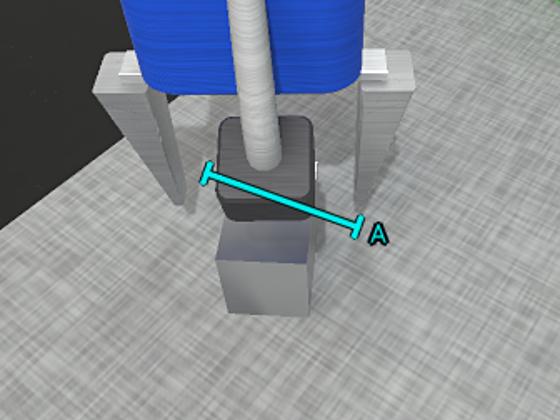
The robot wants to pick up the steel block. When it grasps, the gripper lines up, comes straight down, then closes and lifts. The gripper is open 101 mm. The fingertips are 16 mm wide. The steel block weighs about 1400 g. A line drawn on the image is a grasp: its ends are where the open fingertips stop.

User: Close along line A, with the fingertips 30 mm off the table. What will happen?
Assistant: It swings in the fingers, since they grip too far from its center of mass.
